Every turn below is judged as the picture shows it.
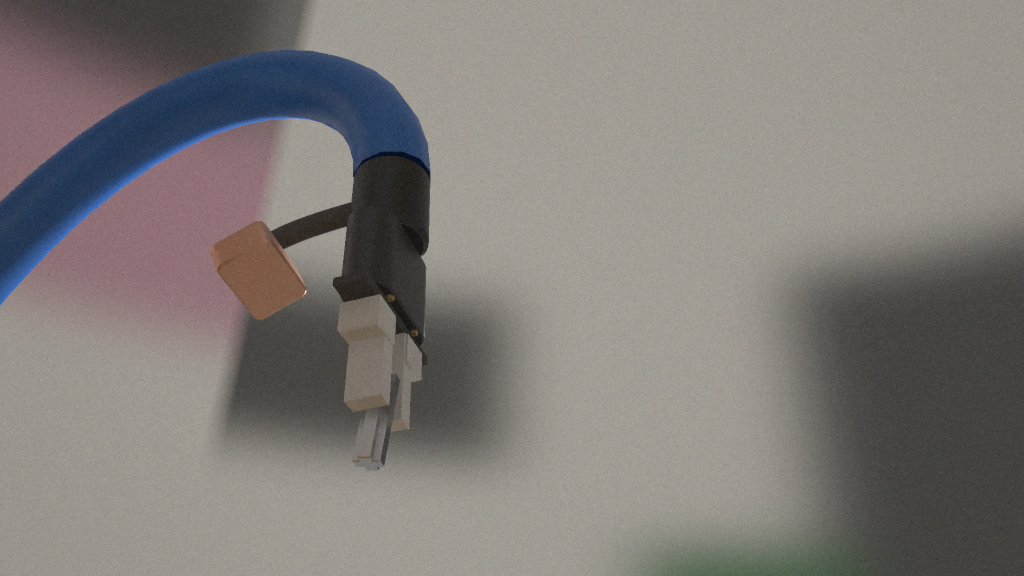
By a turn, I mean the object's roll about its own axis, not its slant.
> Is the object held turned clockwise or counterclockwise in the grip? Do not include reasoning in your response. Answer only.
Clockwise

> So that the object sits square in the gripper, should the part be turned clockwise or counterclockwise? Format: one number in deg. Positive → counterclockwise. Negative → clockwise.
6.9
